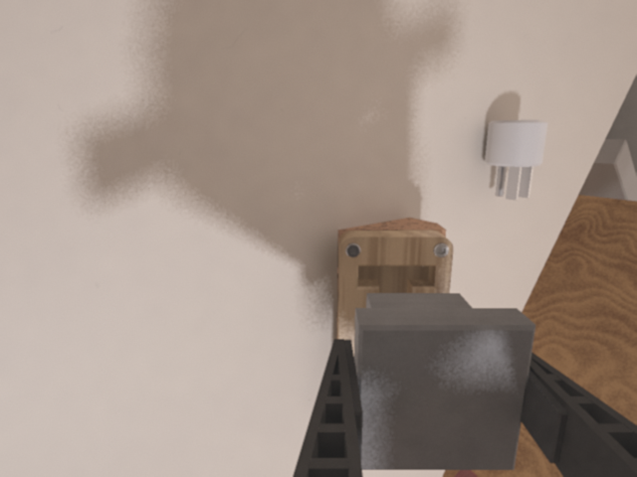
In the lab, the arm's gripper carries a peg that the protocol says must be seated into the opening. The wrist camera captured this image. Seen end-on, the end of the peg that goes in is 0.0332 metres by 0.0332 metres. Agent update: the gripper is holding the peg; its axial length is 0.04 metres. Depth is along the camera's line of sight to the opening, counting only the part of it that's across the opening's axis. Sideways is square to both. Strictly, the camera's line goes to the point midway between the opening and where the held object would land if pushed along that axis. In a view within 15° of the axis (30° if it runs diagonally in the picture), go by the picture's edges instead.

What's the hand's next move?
It's lined up and straight, so push it straight in.

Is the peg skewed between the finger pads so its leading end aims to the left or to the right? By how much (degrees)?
0 degrees
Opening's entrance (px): [395, 302]
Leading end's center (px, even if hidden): [409, 333]
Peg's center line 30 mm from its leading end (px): [431, 382]
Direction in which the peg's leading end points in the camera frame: [0.00, -0.25, 0.97]
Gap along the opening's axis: 28.0 mm
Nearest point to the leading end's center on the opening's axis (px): [409, 333]
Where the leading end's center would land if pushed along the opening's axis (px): [395, 302]
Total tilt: 0 degrees
